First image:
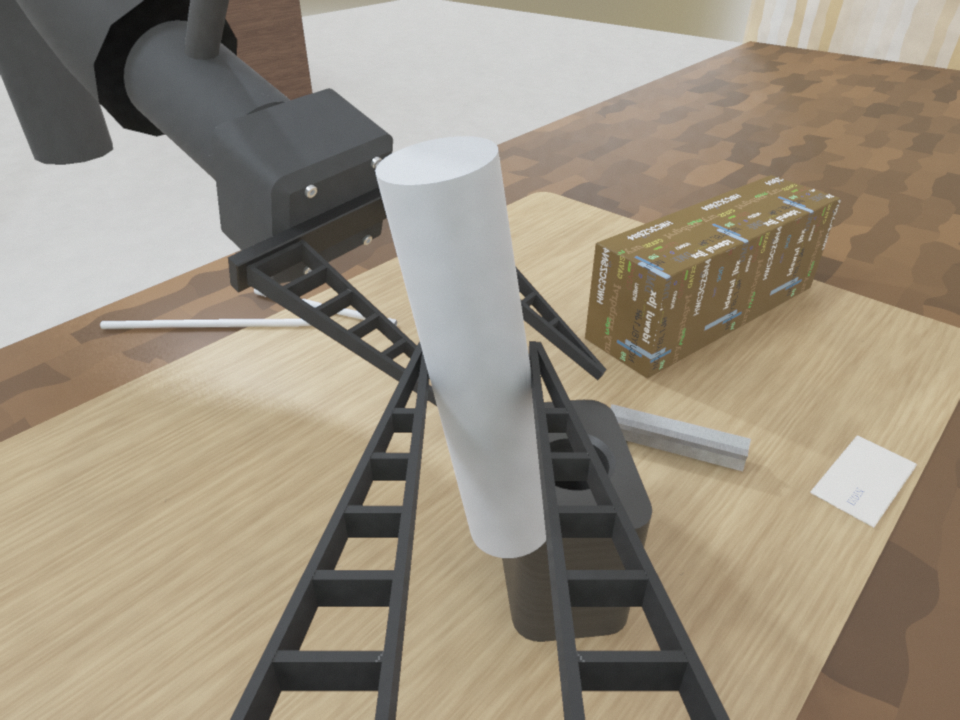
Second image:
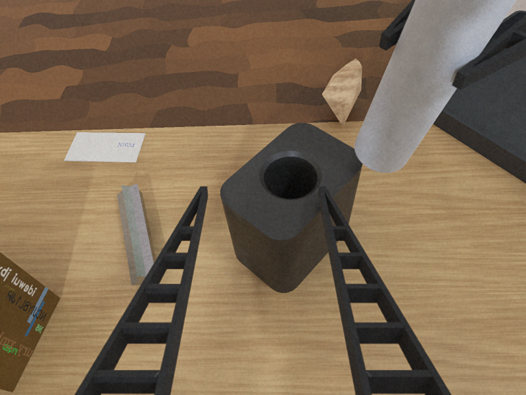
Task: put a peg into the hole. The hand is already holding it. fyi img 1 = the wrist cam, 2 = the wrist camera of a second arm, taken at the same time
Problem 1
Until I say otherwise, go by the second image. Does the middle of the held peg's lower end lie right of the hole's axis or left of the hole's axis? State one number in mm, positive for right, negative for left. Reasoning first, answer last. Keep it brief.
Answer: Bottom at [381, 149], hole at [290, 174]
Gap along the axis ≈ 8.5 mm
Pushed straight in, it lands at [378, 161]
Its miss has a component of 85.1 px right
Scale that way ≈ 2.11 px/mm
Offset = 85.1 / 2.11 = 40.3 mm
Answer: 40.3

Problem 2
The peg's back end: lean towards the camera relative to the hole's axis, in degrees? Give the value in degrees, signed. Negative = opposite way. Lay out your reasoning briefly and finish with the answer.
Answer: Bottom at [381, 149]
50 mm back along its center line: [425, 68]
If it were straight, that would be at [407, 56]
The difference has a component of 8.2 px closer to the camera
At about 1.74 px/mm, that's 8.2 / 1.74 = 4.7 mm
Its back end leans asin(4.7 / 50) = 5° that way, so its bottom points farther from the camera
Answer: 5

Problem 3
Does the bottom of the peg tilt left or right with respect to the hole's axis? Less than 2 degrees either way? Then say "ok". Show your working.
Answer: Bottom at [381, 149]
50 mm back along its center line: [425, 68]
If it were straight, that would be at [407, 56]
The difference has a component of 19.1 px right
At about 2.92 px/mm, that's 19.1 / 2.92 = 6.5 mm
Its back end leans asin(6.5 / 50) = 7° that way, so its bottom points left
Answer: Left

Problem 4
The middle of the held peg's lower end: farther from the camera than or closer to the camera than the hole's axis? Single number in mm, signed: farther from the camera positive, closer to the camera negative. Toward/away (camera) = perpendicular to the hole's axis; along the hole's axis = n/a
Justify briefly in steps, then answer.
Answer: The second image: bottom at [381, 149], hole at [290, 174]
The first image: bottom at [511, 523], hole at [573, 459]
Let g be the gap along the axis, d the offset away from the second image's camera, and s the offset to the right in the second image
s ≈ 40.4 mm
In the second image it looks 11.2 mm out along the axis: 0.62 g + 0.77 d - 0.13 s = 11.2
In the first image it looks -21.8 mm out along the axis: 0.71 g - 0.47 d - 0.52 s = -21.8
Solving: g = 8.5 mm, d = 14.5 mm
Answer: 14.5

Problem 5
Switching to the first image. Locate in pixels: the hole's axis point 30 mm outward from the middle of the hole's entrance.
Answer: [580, 394]

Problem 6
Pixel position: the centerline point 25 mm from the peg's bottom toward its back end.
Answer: [499, 466]

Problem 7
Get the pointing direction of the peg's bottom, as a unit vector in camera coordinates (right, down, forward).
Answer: [0.16, 0.79, 0.59]

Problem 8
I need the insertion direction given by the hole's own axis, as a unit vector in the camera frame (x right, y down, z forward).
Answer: [0.00, 0.80, 0.60]

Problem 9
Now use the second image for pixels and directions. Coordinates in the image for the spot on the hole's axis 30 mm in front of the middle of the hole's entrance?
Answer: [290, 129]

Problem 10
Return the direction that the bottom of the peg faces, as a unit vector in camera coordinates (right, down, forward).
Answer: [-0.05, 0.47, 0.88]

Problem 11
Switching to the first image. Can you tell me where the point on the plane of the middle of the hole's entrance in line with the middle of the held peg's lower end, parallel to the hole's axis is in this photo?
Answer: [510, 541]
